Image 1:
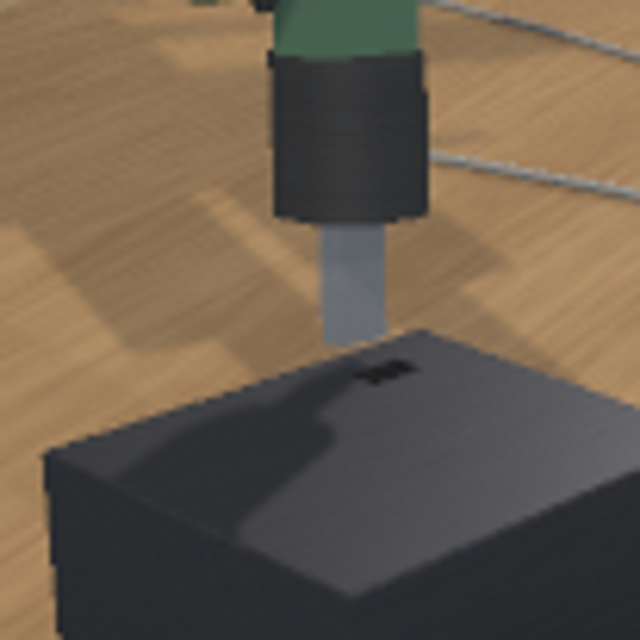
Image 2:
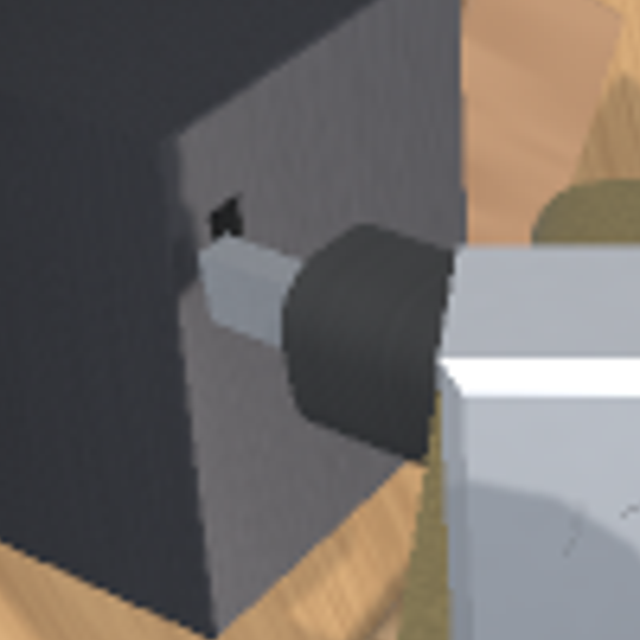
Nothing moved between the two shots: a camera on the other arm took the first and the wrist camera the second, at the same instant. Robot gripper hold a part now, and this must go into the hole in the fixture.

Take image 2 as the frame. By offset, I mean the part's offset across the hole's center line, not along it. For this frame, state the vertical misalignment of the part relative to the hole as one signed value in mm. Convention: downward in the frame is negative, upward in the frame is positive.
-3 mm

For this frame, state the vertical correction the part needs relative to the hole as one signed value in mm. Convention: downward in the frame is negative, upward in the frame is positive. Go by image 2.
+3 mm

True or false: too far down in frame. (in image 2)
True

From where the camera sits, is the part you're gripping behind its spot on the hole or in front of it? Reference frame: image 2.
In front

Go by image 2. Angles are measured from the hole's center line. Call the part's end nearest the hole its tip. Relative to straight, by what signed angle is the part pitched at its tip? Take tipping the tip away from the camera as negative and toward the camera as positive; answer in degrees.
-7°

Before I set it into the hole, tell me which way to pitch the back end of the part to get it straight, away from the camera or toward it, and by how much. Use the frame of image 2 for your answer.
Away from the camera by 7°
